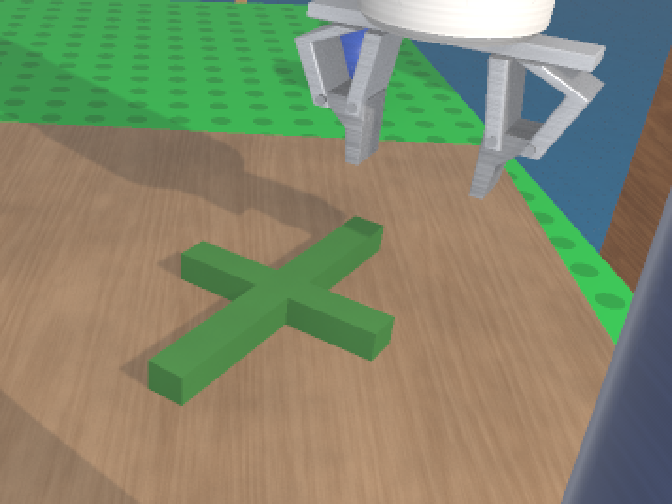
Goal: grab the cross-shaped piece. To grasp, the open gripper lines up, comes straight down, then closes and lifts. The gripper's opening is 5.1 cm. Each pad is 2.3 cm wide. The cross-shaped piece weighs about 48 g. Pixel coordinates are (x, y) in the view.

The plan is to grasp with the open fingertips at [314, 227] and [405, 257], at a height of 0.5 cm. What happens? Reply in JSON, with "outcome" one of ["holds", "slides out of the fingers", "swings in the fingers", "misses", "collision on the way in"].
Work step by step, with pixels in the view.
Way in: clear.
The fingers overlap it by 0.9 cm from their tips.
Width at the pads: 1.6 cm
Once gripped, the pads press on it head-on.
Weight: about 48 g
Center of mass: [281, 296], 7.1 cm horizontally from the middle of where it's gripped
The pads can hold that.
Answer: {"outcome": "holds"}
